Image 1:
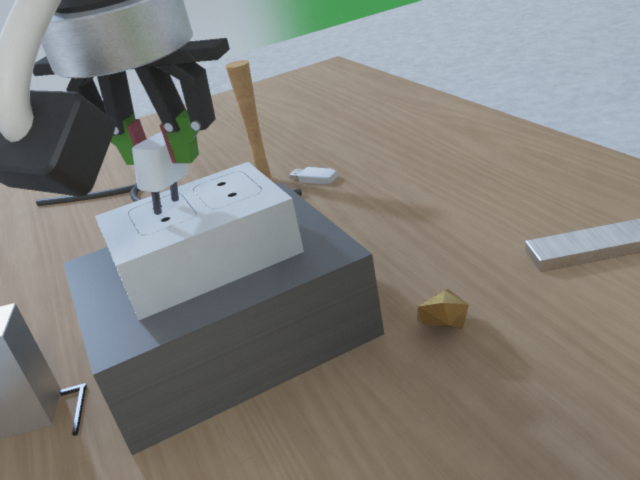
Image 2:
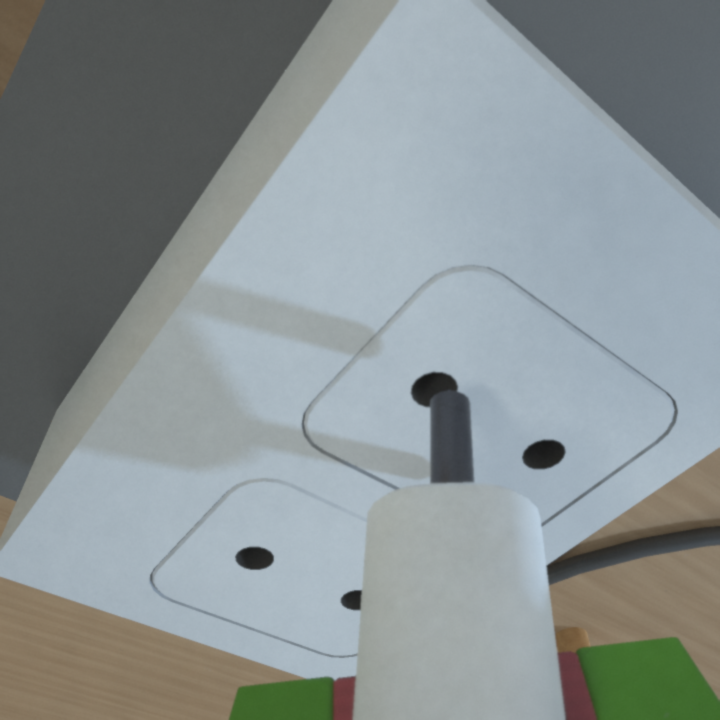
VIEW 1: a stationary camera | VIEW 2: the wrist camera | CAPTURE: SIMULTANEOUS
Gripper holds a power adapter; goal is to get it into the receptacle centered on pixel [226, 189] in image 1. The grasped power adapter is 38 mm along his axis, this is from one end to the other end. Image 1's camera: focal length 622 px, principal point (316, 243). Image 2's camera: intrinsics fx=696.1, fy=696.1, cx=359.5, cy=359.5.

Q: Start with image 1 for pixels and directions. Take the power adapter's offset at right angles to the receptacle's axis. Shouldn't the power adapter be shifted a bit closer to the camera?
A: No
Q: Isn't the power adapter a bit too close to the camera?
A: Yes
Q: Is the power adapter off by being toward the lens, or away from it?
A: Toward the lens, 10 mm.
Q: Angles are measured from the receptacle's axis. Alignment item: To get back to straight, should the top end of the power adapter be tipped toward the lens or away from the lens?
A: The top end should be tipped 2° toward the lens.
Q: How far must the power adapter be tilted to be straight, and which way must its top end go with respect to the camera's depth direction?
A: 2 degrees, top end toward the camera
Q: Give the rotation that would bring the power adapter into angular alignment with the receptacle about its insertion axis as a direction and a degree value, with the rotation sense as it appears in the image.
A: anticlockwise 43 deg
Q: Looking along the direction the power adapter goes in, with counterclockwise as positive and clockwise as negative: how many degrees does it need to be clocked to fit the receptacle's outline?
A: 43°
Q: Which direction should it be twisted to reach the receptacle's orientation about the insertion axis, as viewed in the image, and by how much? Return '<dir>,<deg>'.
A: counterclockwise,43
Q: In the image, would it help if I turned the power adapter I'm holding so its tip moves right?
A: Yes
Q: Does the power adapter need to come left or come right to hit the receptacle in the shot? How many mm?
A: Right, 35 mm
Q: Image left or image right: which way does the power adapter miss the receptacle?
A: Image left
